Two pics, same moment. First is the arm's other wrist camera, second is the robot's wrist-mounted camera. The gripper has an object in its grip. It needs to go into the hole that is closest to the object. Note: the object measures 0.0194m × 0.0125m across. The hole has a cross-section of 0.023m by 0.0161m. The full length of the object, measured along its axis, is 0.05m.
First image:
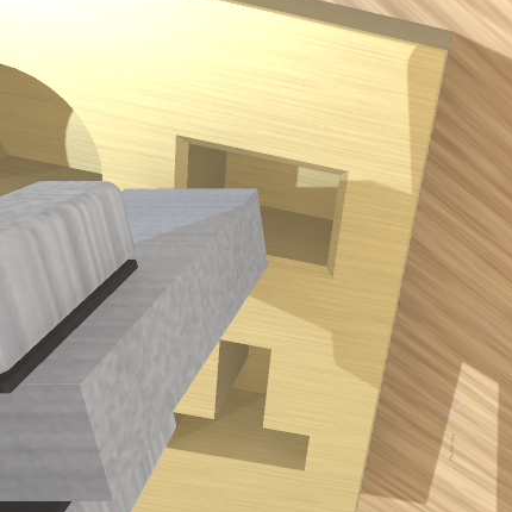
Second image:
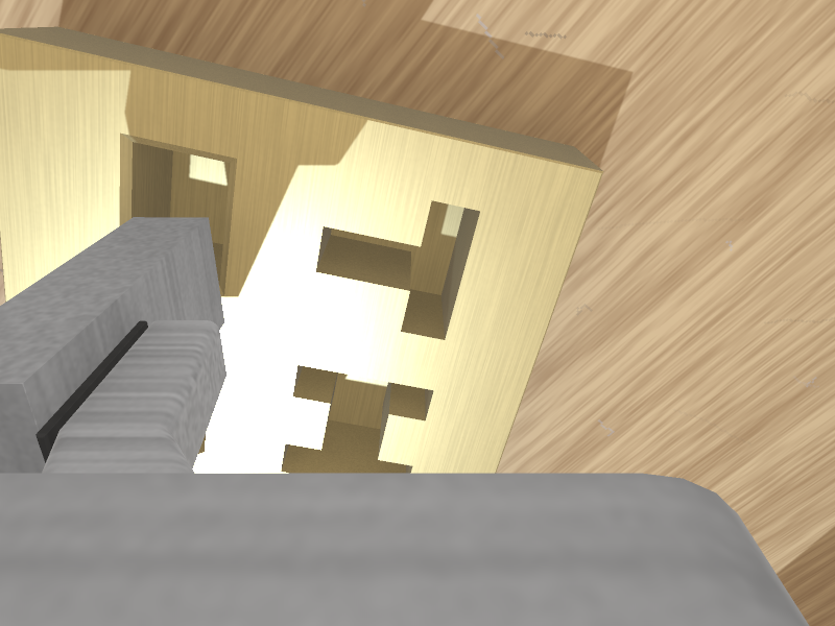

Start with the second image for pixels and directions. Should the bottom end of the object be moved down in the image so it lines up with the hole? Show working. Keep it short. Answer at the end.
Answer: Leading end at (181, 271), hole at (175, 219)
Gap along the axis ≈ 4.3 mm
Pushed straight in, it lands at (189, 262)
Its miss has a component of 43.3 px down in the image
Scale that way ≈ 5.48 px/mm
Offset = 43.3 / 5.48 = 7.9 mm
Final answer: no
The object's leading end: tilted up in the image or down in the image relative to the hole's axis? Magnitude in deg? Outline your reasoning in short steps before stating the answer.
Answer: Leading end at (181, 271)
30 mm back along its center line: (92, 361)
If it were straight, that would be at (97, 362)
The difference has a component of 1.1 px up in the image
At about 7.01 px/mm, that's 1.1 / 7.01 = 0.2 mm
Its back end leans asin(0.2 / 30) = 0° that way
Final answer: 0 degrees
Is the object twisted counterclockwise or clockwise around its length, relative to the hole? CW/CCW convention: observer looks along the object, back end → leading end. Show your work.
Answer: Across its leading end, its midline runs from (171, 217) to (190, 321)
Matched to the hole, that would run from (184, 218) to (178, 320)
So it's rolled about 13° counterclockwise
Final answer: counterclockwise
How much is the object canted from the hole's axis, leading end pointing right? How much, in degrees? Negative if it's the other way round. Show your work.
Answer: Leading end at (181, 271)
30 mm back along its center line: (92, 361)
If it were straight, that would be at (97, 362)
The difference has a component of 4.5 px left
At about 7.87 px/mm, that's 4.5 / 7.87 = 0.6 mm
Its back end leans asin(0.6 / 30) = 1° that way, so its leading end points right
Final answer: 1
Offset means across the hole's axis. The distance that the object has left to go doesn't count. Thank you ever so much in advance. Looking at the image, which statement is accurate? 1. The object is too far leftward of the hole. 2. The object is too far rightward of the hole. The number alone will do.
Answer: 2
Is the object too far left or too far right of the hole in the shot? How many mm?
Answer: Right, 1.1 mm
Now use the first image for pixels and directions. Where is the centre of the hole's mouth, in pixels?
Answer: (258, 210)
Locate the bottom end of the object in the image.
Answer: (198, 228)
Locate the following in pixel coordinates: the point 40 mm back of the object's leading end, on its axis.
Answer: (49, 378)
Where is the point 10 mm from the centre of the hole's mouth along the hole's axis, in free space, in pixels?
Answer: (237, 236)
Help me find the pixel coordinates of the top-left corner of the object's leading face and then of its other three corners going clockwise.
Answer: (125, 188), (257, 188), (268, 265), (142, 265)
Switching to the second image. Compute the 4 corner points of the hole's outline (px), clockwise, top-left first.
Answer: (128, 143), (227, 165), (217, 288), (127, 270)
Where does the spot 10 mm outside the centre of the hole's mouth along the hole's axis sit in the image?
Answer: (152, 239)
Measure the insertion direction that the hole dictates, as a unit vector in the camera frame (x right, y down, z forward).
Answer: [0.00, -0.43, 0.90]
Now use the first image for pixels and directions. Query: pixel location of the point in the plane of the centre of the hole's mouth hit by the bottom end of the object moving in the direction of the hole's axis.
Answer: (208, 217)
